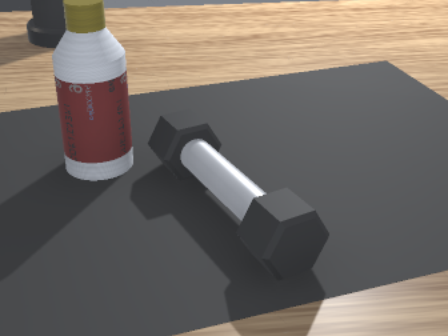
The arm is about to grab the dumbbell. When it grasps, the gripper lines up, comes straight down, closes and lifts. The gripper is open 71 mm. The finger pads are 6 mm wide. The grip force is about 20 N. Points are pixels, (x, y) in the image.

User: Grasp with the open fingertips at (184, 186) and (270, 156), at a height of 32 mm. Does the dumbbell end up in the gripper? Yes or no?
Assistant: No
